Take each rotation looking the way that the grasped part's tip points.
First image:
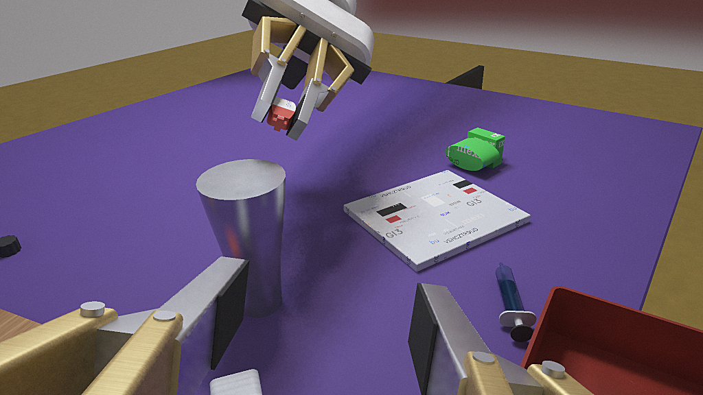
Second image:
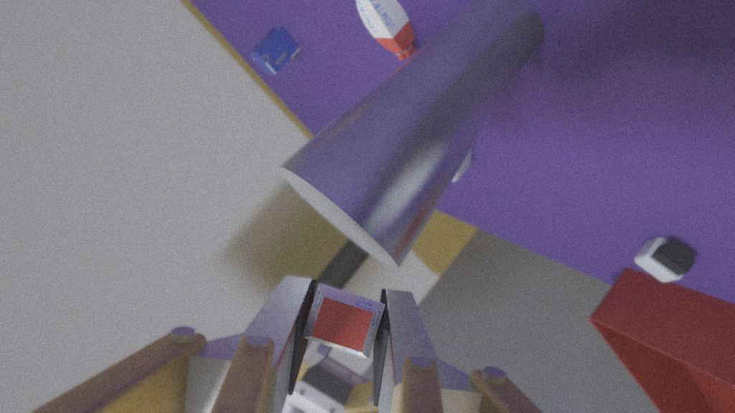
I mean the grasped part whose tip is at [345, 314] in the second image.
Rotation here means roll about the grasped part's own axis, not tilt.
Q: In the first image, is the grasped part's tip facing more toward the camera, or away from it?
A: Toward

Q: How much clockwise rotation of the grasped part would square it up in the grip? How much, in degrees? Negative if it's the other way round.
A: -10

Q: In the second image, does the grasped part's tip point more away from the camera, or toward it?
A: Away

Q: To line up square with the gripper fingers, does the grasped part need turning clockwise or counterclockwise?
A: Counterclockwise
